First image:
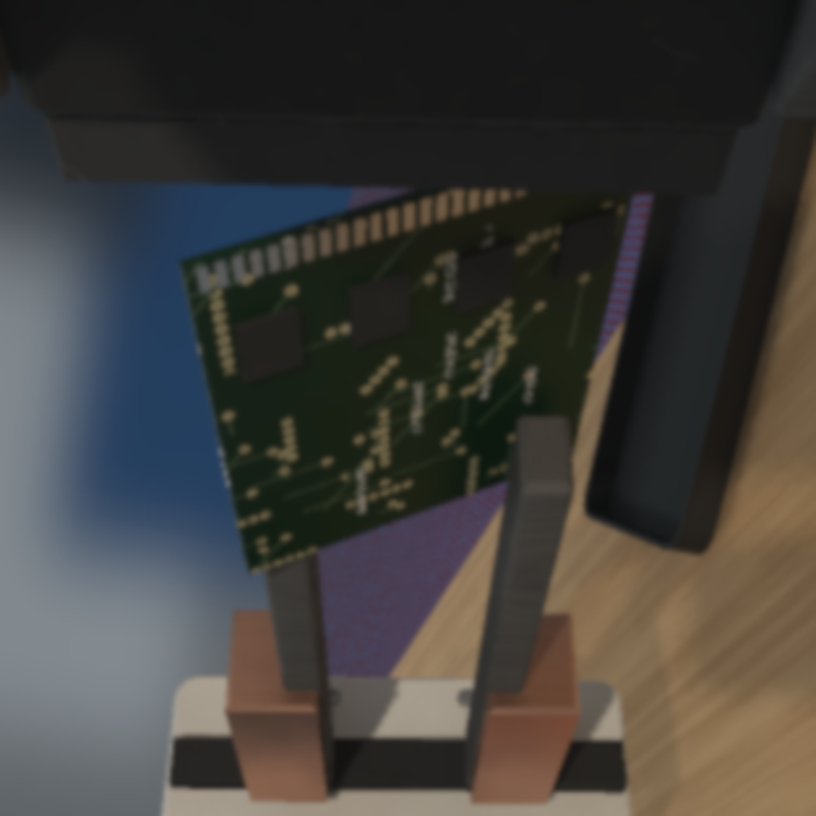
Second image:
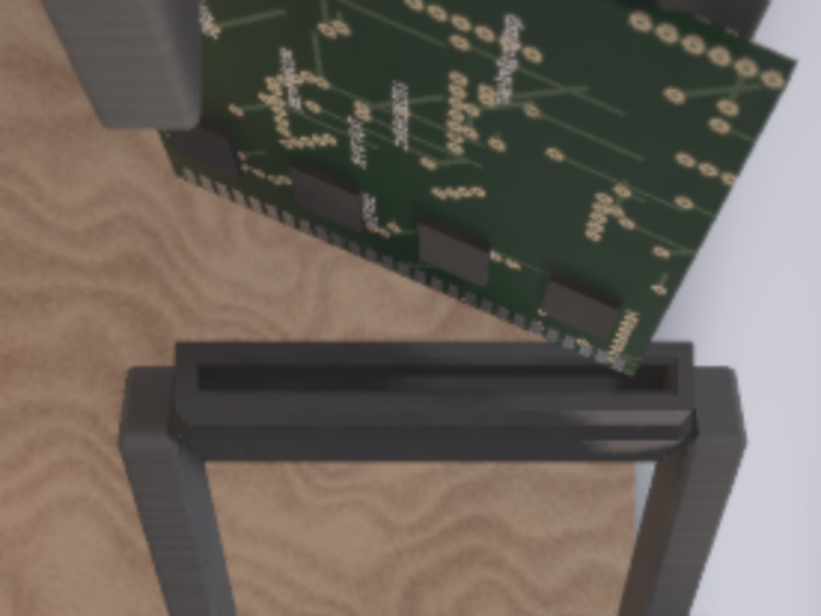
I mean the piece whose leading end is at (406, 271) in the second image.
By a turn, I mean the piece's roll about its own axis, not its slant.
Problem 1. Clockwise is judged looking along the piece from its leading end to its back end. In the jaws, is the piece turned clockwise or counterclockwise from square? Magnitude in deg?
counterclockwise, 24.1°
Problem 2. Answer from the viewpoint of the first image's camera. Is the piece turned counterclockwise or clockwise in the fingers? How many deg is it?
counterclockwise, 24.1°
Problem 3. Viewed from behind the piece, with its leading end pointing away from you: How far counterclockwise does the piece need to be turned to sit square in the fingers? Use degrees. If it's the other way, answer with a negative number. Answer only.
24.1
